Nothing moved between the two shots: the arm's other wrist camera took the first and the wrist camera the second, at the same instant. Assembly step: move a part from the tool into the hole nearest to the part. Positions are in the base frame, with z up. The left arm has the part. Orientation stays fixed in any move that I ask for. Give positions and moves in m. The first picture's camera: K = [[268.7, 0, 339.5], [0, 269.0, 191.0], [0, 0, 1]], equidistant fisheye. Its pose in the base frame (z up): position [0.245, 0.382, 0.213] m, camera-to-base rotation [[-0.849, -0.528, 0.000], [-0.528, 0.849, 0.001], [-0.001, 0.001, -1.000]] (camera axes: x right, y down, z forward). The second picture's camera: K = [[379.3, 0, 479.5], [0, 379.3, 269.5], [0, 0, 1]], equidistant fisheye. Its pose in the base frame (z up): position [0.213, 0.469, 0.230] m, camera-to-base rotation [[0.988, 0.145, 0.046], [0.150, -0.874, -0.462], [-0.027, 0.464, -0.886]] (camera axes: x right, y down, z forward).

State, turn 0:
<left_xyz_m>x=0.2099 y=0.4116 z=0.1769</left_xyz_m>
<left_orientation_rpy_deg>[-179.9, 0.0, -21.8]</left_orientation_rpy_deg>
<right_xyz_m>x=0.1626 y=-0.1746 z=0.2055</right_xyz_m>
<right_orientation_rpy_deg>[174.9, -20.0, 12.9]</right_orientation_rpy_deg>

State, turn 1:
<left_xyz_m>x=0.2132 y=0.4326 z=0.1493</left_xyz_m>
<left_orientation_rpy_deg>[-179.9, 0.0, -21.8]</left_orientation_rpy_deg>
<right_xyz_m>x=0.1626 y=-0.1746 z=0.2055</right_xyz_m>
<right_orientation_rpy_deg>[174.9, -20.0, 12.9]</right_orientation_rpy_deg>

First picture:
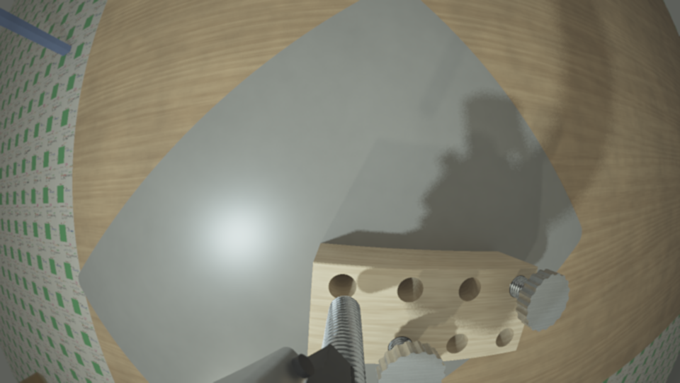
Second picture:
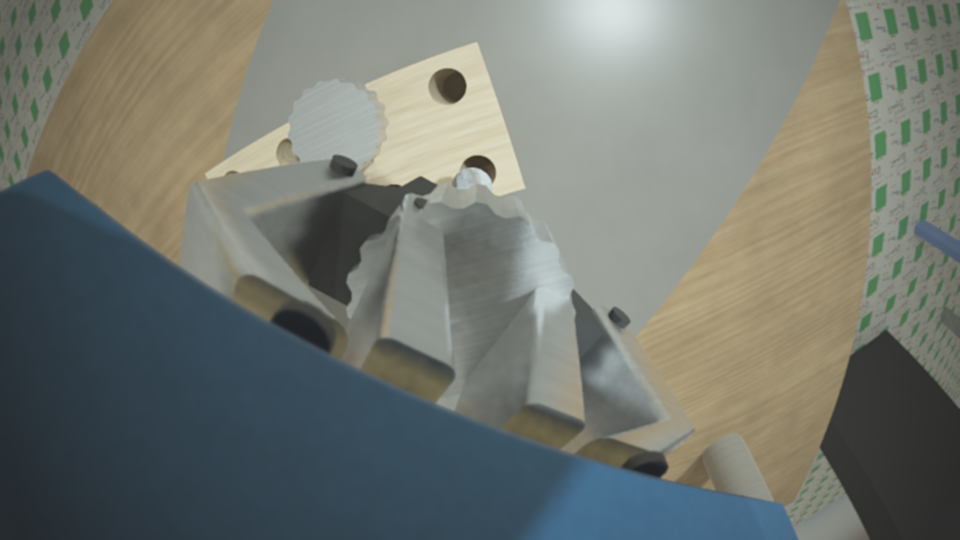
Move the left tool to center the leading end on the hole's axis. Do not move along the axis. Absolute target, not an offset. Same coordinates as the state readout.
x=0.2147 y=0.4319 z=0.1493

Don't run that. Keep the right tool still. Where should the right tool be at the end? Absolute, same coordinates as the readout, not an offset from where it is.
x=0.1626 y=-0.1746 z=0.2055

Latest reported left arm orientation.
[-179.9, 0.0, -21.8]
